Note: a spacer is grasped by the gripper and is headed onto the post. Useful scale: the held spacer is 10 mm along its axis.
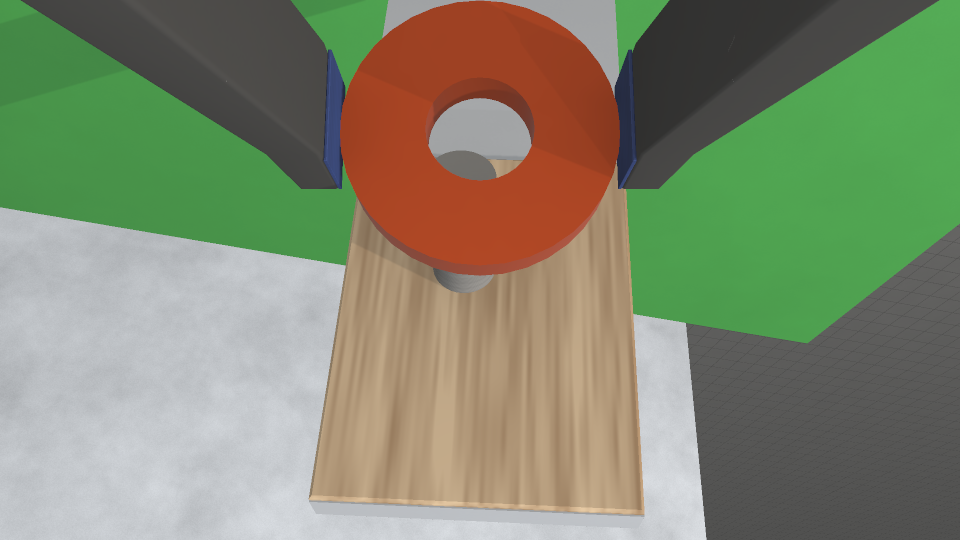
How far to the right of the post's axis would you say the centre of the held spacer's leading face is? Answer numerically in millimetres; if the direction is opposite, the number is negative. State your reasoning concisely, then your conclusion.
Leading end at (479, 146), post at (460, 178)
Gap along the axis ≈ 27.2 mm
Pushed straight on, it lands at (481, 226)
Its miss has a component of 19.3 px right
Scale that way ≈ 4.36 px/mm
Offset = 19.3 / 4.36 = 4.4 mm
Answer: 4.4
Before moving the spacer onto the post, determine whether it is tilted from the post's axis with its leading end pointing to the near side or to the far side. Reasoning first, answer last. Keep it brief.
Leading end at (479, 146)
10 mm back along its center line: (479, 127)
If it were straight, that would be at (479, 111)
The difference has a component of 14.0 px to the near side
At about 3.99 px/mm, that's 14.0 / 3.99 = 3.5 mm
Its back end leans asin(3.5 / 10) = 20° that way, so its leading end points to the far side
Answer: Far side
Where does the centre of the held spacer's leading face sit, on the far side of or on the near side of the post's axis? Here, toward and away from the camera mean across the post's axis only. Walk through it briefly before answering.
Leading end at (479, 146), post at (460, 178)
Gap along the axis ≈ 27.2 mm
Pushed straight on, it lands at (481, 226)
Its miss has a component of 48.6 px to the near side
Scale that way ≈ 3.48 px/mm
Offset = 48.6 / 3.48 = 14.0 mm
Answer: Near side
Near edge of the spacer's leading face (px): (484, 275)
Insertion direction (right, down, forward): [0.01, 0.54, 0.84]
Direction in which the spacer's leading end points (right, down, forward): [0.00, 0.21, 0.98]
